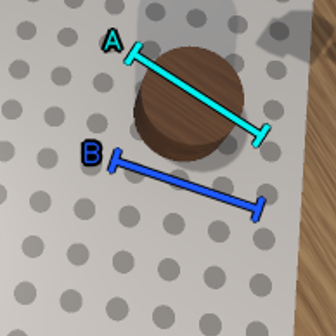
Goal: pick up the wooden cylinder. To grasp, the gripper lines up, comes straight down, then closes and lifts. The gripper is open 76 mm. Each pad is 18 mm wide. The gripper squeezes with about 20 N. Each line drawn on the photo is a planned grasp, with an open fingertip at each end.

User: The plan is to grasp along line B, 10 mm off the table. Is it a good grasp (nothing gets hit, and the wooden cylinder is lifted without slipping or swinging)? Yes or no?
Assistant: No
